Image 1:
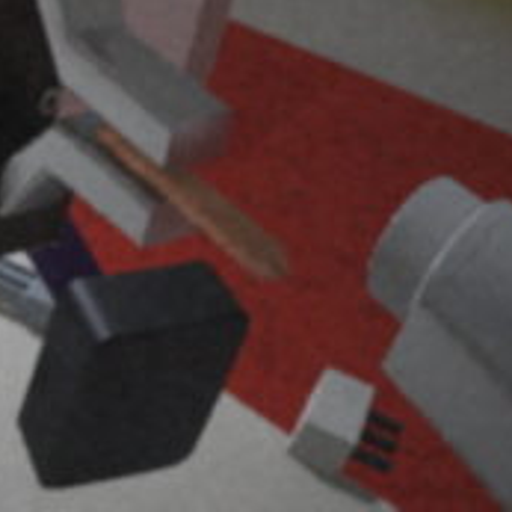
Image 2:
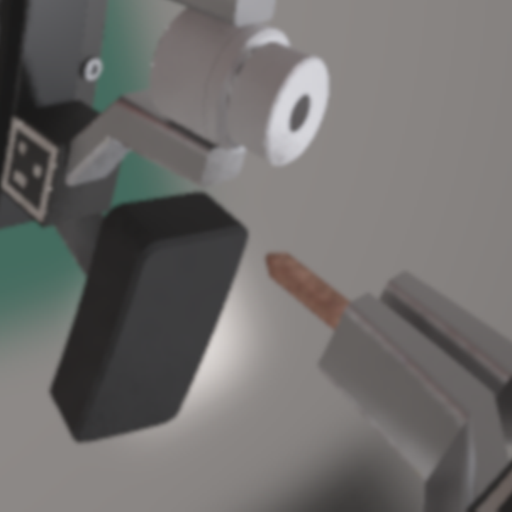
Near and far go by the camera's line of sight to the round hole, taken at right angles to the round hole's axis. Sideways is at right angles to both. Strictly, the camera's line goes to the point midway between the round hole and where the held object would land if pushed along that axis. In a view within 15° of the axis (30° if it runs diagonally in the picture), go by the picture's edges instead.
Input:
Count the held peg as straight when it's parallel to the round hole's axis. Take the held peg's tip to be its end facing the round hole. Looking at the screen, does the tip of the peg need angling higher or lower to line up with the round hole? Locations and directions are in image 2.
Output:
Lower
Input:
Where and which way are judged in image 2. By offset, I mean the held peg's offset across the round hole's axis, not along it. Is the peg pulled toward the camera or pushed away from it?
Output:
pushed
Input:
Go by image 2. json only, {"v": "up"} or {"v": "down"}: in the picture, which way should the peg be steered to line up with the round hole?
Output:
{"v": "up"}
